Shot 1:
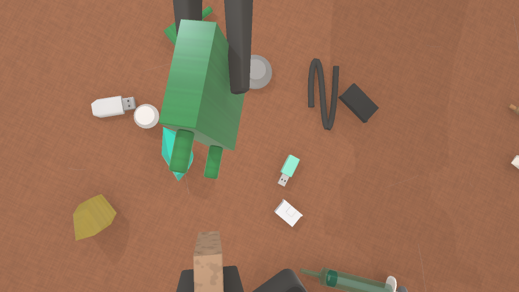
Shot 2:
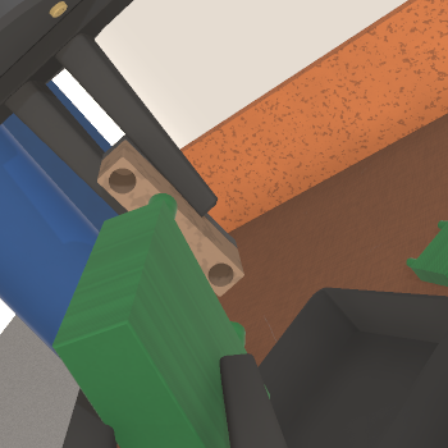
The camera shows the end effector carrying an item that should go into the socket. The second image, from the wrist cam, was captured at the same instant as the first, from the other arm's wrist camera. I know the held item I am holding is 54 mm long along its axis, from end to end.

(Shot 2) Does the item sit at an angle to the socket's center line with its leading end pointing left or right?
right
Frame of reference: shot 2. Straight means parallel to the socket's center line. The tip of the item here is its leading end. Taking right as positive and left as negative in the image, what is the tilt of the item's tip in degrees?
10°
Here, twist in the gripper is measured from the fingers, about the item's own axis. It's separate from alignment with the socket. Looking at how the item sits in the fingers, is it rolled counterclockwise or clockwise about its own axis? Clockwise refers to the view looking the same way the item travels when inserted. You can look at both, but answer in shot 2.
counterclockwise
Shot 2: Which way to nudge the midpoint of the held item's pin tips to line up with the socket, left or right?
left
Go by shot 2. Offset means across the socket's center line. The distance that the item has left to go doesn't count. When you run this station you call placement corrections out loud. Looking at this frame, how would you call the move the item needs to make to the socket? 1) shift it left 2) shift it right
1
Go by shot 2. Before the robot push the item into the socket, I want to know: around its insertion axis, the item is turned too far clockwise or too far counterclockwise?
Too far clockwise
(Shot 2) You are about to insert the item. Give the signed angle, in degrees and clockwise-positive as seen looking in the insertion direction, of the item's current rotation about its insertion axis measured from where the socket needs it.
+18°
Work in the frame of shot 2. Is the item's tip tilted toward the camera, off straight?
Yes.
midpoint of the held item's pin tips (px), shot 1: [196, 175]
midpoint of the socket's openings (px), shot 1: [208, 241]
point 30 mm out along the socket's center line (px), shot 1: [206, 166]
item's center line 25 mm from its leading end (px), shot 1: [207, 117]
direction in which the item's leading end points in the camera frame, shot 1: [-0.17, 0.98, -0.12]
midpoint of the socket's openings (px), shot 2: [173, 229]
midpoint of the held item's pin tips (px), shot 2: [198, 270]
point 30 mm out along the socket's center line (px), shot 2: [176, 279]
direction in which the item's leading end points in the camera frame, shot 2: [0.02, -0.40, 0.92]
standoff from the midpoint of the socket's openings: 27 mm
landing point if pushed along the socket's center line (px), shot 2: [193, 227]
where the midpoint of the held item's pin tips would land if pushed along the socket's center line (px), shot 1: [197, 240]
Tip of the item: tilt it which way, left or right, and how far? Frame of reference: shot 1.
13° to the right
